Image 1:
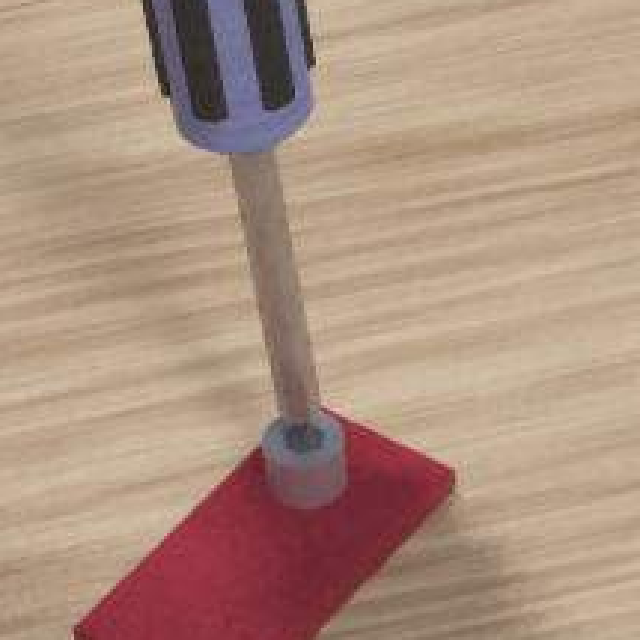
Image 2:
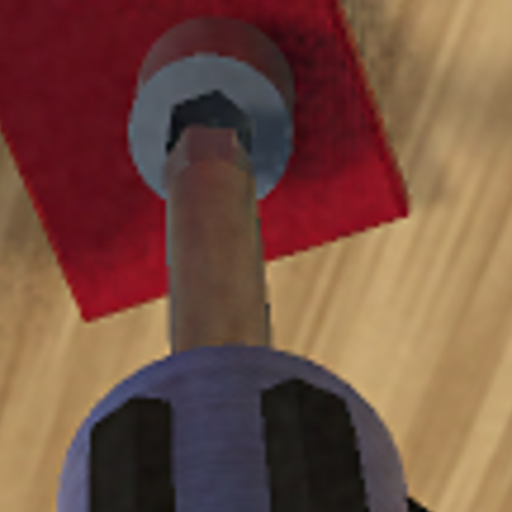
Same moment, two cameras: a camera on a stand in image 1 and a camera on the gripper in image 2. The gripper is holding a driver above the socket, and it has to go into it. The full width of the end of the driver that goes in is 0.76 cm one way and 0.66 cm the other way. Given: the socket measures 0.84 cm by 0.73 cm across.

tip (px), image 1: [300, 412]
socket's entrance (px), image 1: [303, 438]
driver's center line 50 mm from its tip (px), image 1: [258, 187]
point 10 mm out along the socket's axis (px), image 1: [299, 397]
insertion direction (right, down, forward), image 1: [0.07, 0.74, 0.67]
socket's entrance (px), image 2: [210, 136]
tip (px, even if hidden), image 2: [208, 163]
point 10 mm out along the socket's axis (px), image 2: [204, 179]
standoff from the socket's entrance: 6.0 mm
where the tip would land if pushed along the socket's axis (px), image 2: [212, 137]
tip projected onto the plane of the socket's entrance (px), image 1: [303, 437]

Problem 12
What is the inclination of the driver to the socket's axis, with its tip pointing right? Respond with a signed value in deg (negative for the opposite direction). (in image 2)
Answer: -4

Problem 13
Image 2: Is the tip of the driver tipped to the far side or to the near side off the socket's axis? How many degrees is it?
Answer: far side, 2°

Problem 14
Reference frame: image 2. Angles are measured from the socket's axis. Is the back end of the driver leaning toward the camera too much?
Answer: Yes

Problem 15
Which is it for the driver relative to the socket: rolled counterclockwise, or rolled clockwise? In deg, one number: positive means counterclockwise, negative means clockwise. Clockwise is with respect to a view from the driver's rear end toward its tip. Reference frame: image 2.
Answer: -22

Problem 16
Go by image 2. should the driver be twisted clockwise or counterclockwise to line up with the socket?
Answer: counterclockwise

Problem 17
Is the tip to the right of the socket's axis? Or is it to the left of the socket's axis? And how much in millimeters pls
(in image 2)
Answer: right, 0.2 mm

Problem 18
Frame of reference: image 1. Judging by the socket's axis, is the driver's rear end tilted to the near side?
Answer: no
